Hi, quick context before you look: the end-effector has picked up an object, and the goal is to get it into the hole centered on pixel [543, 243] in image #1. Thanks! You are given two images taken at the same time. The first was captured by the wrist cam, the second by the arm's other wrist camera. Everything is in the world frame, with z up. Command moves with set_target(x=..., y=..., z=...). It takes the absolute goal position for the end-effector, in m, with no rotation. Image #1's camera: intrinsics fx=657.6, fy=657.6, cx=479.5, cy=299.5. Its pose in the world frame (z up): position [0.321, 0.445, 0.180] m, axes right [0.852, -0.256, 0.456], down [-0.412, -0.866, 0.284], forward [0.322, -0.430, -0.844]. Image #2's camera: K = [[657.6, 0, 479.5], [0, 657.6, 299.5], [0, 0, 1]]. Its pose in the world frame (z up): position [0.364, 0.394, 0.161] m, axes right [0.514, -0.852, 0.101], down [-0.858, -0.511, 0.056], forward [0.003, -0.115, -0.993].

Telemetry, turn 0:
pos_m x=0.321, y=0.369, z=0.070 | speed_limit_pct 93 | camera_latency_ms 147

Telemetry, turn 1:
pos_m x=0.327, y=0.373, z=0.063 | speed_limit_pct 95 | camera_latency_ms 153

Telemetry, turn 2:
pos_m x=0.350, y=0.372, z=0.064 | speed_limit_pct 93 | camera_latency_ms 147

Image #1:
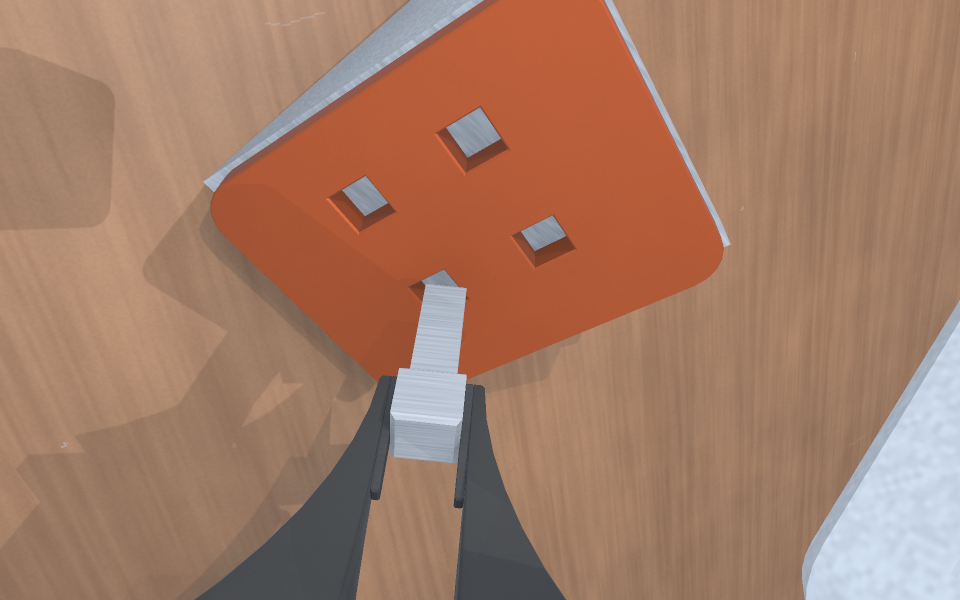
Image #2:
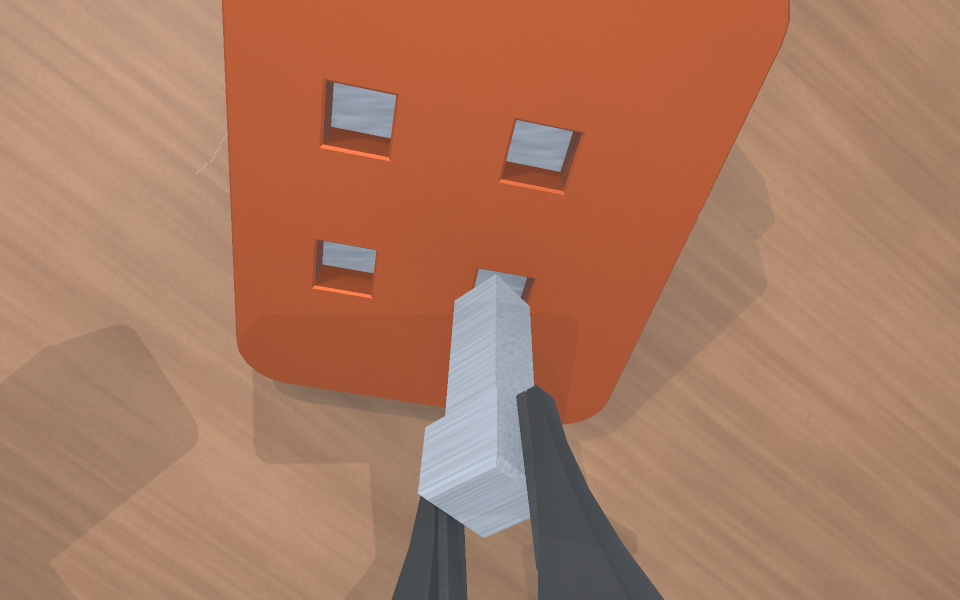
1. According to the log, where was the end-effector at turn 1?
x=0.327, y=0.373, z=0.063
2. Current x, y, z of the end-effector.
x=0.350, y=0.372, z=0.064
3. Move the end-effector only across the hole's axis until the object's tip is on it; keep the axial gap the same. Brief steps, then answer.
Now at x=0.350, y=0.372, z=0.064
Move by x=0.021, y=0.005, z=0.016
x: 0.350 + 0.021 = 0.371
y: 0.372 + 0.005 = 0.377
z: 0.064 + 0.016 = 0.080
Final answer: set_target(x=0.371, y=0.377, z=0.080)
